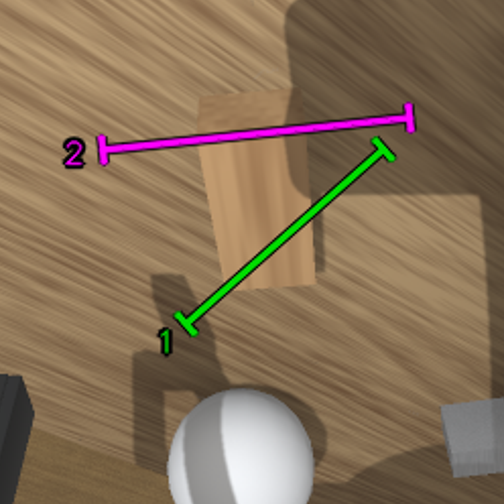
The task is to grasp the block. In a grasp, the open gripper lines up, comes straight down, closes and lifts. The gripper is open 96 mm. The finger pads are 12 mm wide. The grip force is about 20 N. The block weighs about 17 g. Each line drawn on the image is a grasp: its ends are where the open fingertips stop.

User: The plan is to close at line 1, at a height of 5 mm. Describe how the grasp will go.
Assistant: It slips out as the fingers close.
